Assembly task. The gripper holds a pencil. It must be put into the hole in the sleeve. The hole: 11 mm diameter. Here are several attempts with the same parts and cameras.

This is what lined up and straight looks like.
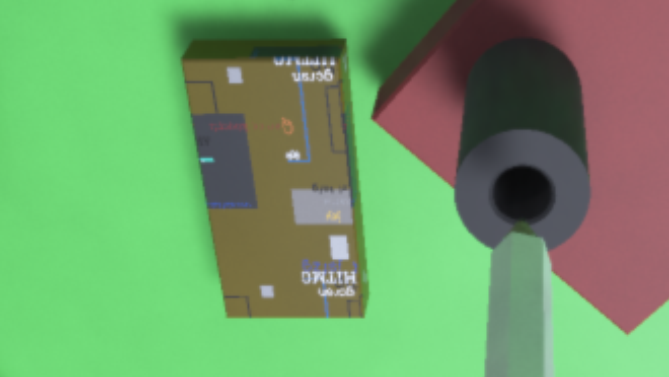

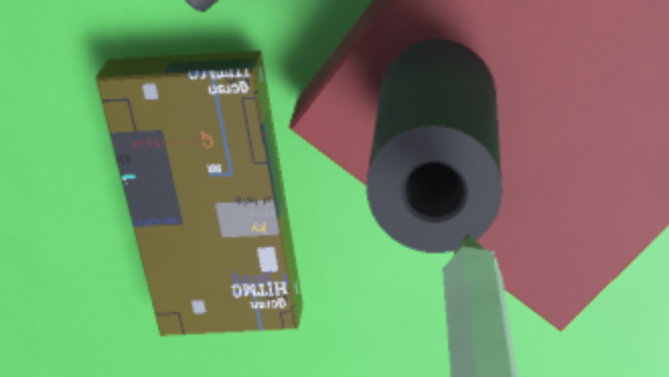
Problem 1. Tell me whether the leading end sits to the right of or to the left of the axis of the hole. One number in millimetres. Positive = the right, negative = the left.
6.3
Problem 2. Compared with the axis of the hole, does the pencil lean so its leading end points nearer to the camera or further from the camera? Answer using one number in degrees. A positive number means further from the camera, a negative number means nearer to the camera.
1
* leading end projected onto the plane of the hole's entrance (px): (467, 208)
